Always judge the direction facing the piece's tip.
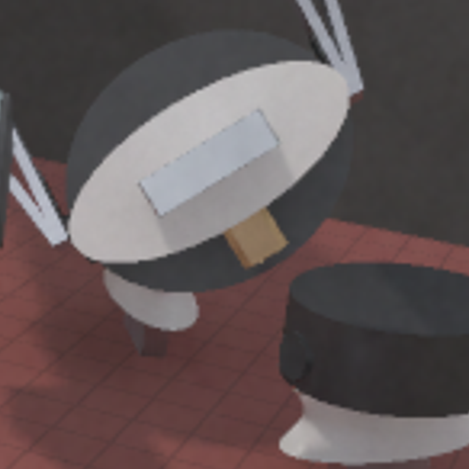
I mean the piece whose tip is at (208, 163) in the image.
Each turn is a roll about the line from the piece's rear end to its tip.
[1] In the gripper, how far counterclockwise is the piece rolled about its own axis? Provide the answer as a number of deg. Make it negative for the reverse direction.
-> 5
